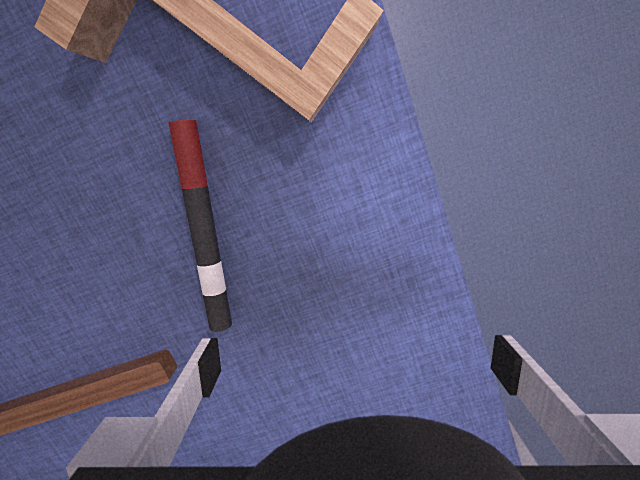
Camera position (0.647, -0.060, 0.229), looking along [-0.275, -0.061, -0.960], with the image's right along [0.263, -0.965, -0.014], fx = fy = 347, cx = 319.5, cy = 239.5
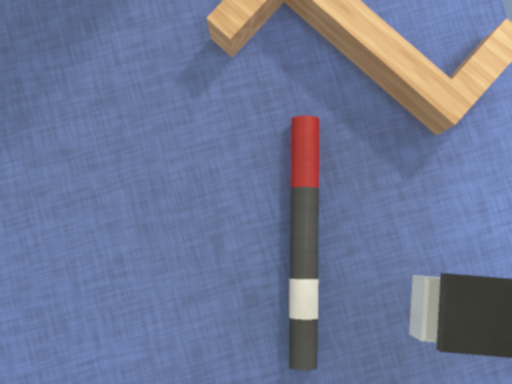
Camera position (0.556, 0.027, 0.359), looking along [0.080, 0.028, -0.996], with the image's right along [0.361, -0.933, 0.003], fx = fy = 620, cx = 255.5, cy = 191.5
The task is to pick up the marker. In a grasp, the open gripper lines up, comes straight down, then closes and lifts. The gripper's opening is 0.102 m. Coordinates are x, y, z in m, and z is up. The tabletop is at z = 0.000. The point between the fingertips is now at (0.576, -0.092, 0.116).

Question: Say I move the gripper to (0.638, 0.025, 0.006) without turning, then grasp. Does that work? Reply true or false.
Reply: true

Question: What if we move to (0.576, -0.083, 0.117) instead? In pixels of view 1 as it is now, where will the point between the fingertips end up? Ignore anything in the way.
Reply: (331, 349)

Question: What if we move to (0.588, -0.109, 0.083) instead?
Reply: (391, 295)

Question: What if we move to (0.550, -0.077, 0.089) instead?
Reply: (304, 357)

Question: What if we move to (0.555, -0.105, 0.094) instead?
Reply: (365, 368)

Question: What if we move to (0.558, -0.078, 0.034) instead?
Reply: (313, 291)

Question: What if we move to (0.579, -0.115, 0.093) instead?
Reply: (402, 328)

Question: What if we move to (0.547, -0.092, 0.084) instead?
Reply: (332, 362)

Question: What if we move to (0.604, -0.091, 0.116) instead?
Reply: (375, 283)
